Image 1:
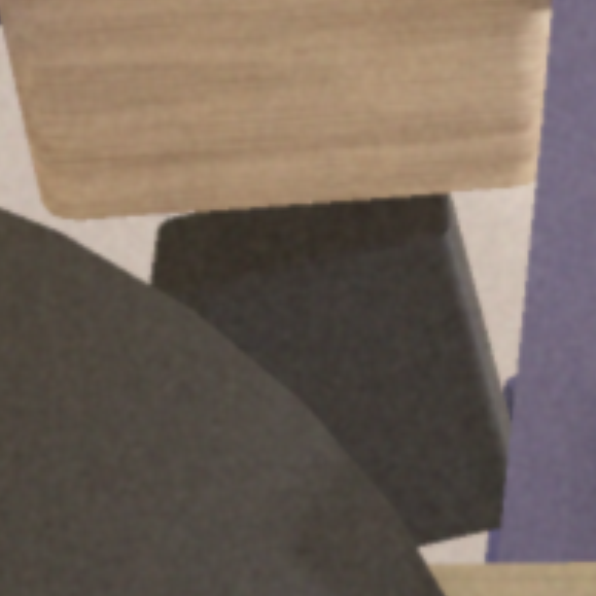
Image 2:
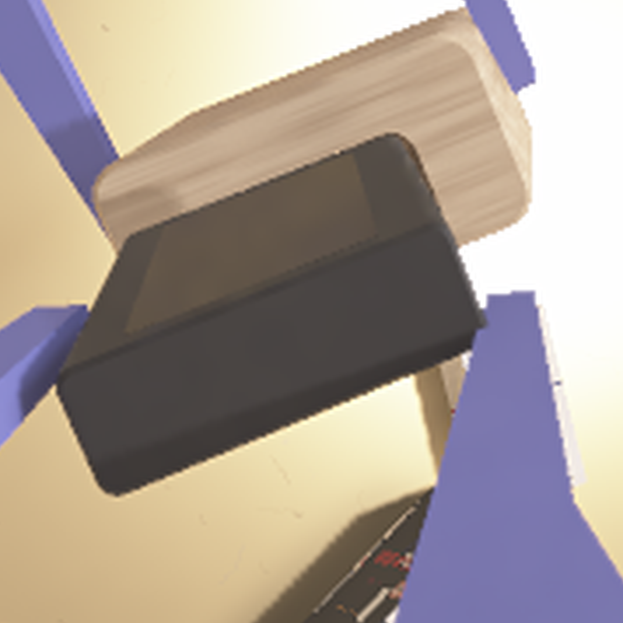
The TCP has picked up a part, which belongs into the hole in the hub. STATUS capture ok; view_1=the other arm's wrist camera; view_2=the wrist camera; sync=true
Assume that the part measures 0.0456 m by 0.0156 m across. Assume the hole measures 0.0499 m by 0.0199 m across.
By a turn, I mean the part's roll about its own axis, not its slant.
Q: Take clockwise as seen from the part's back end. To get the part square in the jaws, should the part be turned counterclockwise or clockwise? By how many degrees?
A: Clockwise, 18°
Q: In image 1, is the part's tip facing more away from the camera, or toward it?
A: Toward
